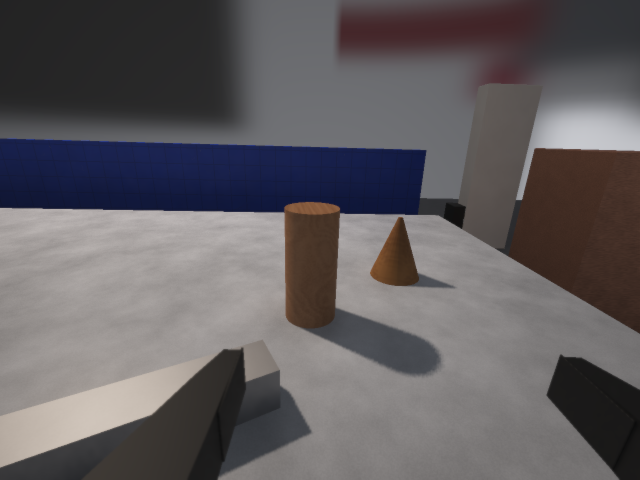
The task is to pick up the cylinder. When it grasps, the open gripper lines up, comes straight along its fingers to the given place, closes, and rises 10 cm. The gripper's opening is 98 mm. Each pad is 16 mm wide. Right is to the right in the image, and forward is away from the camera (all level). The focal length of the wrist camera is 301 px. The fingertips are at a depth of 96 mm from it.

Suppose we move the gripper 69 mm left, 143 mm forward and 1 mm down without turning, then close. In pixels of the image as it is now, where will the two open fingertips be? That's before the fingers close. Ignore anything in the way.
(198, 231) and (326, 235)

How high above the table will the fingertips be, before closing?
74 mm

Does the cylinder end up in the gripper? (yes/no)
no
